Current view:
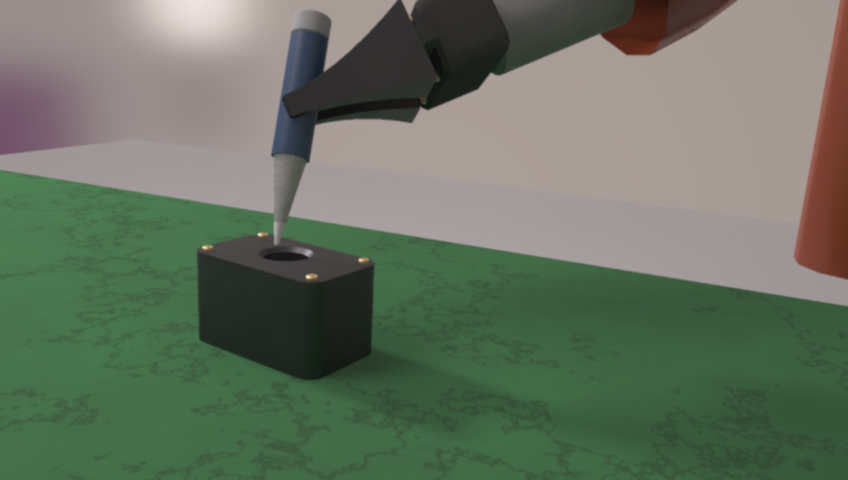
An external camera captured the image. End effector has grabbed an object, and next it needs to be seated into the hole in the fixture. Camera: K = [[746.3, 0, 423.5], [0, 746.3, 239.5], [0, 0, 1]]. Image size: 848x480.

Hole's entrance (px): (286, 253)
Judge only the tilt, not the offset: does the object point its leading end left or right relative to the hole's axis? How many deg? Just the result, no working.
Left, 9°
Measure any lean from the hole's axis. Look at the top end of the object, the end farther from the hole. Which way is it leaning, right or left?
Right
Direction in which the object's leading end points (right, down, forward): [-0.13, 0.98, -0.13]
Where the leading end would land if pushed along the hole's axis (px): (276, 253)
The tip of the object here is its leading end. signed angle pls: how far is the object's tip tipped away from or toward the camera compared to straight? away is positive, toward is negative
-21°
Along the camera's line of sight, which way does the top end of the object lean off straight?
Away from the camera
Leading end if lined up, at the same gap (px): (286, 245)
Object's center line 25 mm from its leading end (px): (285, 188)
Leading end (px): (276, 244)
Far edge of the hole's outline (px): (286, 247)
